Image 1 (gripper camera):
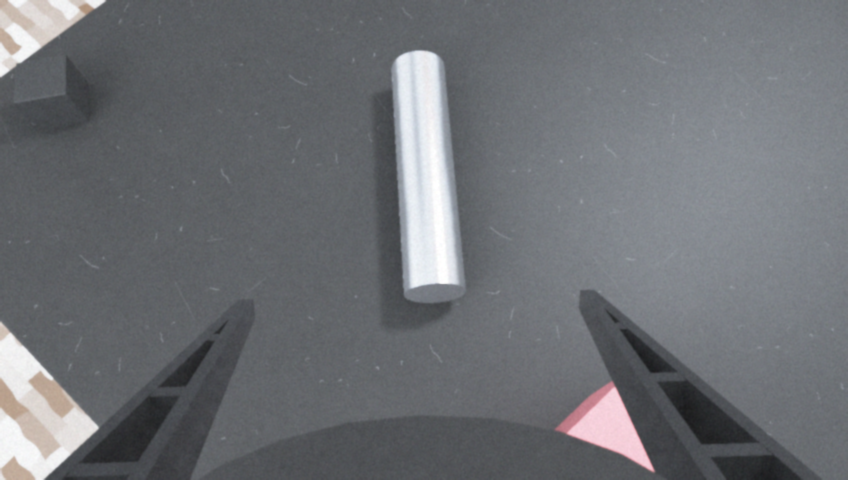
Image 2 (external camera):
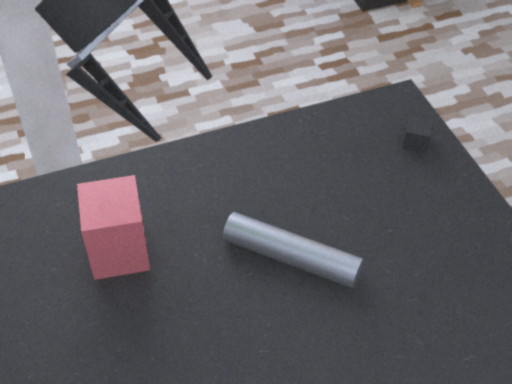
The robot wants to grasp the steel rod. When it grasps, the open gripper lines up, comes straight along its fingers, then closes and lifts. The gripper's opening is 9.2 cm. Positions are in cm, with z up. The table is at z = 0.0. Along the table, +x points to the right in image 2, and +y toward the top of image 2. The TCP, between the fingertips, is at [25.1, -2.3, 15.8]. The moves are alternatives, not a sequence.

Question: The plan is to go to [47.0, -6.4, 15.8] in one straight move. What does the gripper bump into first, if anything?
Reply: Nothing

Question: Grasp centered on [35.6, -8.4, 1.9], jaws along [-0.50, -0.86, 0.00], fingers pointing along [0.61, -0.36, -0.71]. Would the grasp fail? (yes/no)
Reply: no
